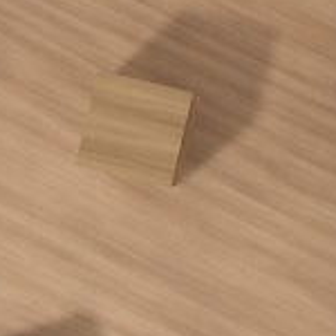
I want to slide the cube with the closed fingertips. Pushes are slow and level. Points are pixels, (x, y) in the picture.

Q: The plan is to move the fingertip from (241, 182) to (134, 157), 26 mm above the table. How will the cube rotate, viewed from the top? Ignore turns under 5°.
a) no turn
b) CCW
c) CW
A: c
